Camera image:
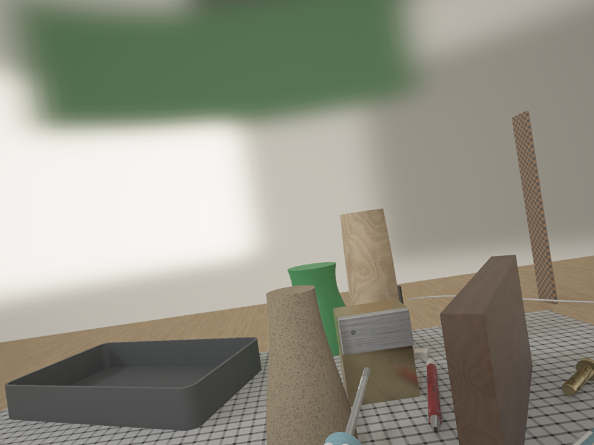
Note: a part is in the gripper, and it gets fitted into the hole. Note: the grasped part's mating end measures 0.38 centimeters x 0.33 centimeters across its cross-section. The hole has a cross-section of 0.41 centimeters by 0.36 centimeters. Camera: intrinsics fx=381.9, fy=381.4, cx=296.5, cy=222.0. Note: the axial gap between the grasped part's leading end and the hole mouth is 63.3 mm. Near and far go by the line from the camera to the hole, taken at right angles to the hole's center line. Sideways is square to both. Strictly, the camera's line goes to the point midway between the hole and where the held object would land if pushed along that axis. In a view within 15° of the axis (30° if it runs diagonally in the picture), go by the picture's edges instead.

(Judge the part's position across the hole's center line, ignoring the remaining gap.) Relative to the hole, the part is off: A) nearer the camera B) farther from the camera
B
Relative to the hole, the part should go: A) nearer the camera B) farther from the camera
A
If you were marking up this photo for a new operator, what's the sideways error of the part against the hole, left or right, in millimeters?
Left, 3 mm
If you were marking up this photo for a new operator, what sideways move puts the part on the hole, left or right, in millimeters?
Right, 3 mm
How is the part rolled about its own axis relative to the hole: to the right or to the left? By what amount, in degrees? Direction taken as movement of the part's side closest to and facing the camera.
Hard to tell from this view: probably between 29 degrees left and 17 degrees right. A closer look or another angle would help.
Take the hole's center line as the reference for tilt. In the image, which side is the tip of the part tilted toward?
Right
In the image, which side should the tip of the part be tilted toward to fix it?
Left
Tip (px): x=367, y=369
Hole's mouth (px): x=353, y=332
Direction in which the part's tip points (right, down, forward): [0.31, -0.15, 0.94]
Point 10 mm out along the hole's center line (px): x=355, y=336
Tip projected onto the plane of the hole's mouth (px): x=351, y=338
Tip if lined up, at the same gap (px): x=369, y=362
